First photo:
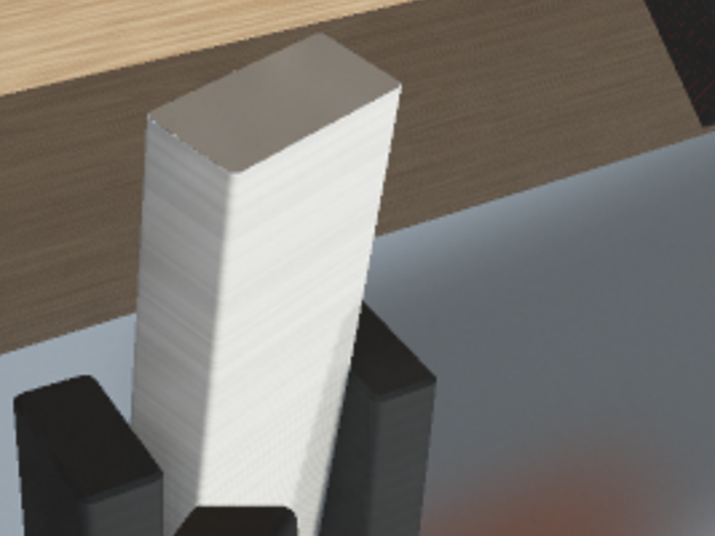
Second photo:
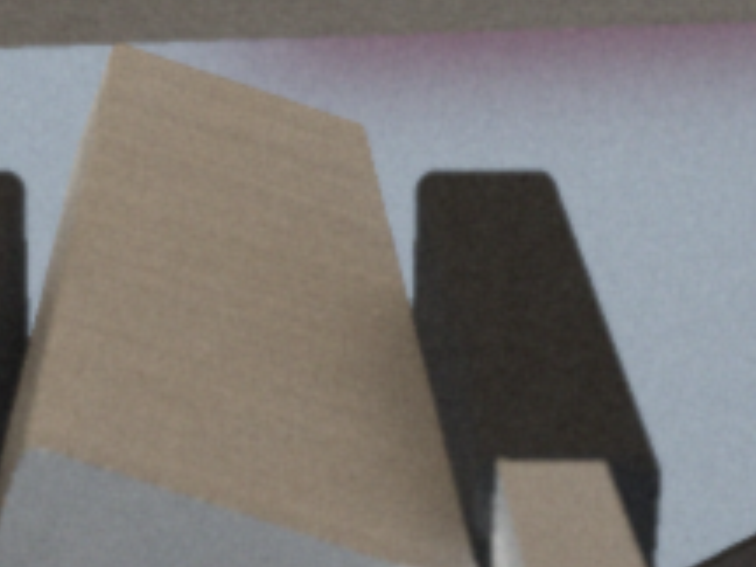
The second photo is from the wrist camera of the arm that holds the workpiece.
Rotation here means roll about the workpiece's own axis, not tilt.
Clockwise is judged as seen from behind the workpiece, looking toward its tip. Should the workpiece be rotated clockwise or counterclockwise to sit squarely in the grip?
counterclockwise

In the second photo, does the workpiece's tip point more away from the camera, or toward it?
away
